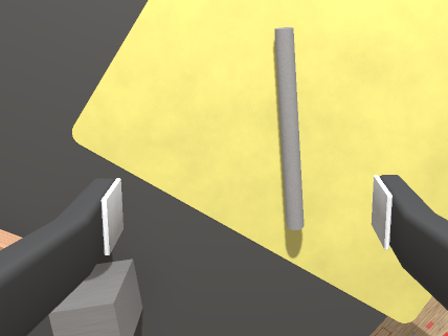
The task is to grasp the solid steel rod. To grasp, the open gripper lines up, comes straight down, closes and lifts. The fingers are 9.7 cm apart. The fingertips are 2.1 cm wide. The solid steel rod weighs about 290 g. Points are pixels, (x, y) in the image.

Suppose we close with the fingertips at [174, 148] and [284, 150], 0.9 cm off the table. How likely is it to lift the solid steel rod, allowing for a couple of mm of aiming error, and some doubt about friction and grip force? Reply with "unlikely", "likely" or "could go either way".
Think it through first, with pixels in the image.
Way in: a finger hits the solid steel rod at [291, 143].
Answer: unlikely
